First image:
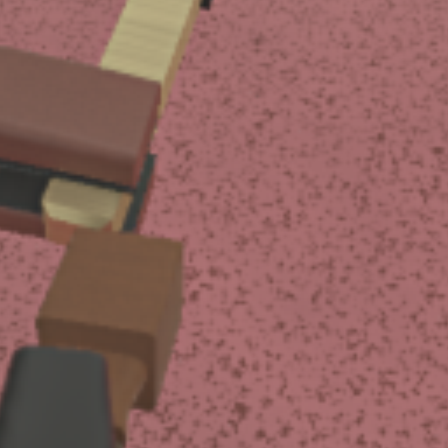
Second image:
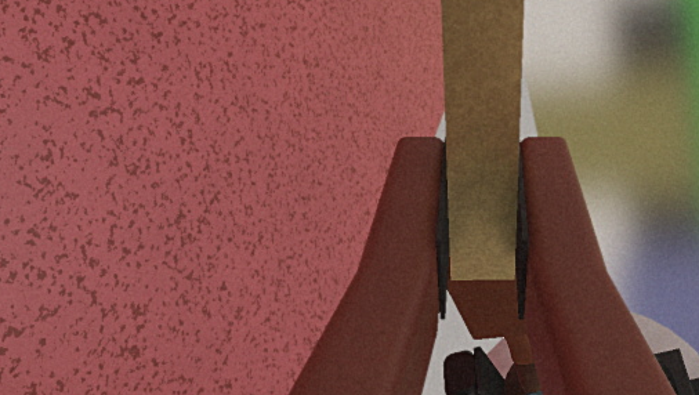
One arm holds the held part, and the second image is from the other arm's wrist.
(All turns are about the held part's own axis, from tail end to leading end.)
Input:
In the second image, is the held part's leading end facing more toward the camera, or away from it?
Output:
Toward
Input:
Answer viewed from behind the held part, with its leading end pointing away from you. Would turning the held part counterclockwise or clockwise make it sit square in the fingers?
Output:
Clockwise
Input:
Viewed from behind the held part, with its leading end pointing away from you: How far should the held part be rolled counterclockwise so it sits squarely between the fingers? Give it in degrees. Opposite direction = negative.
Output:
-9
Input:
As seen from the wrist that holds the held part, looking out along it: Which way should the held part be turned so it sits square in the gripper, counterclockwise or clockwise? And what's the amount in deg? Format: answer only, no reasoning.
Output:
Clockwise, 9 degrees
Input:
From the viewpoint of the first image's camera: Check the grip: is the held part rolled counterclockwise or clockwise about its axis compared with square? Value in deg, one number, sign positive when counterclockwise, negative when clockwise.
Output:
9
